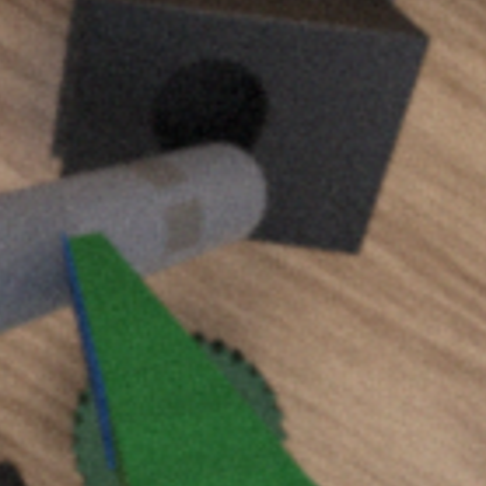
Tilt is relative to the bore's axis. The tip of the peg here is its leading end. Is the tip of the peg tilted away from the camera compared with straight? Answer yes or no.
yes
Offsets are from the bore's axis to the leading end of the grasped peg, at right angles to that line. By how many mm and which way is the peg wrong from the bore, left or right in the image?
1 mm left
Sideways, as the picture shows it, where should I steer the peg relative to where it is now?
Further right
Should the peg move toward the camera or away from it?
toward
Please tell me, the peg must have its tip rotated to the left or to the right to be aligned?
To the left.
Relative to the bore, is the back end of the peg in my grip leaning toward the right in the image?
No
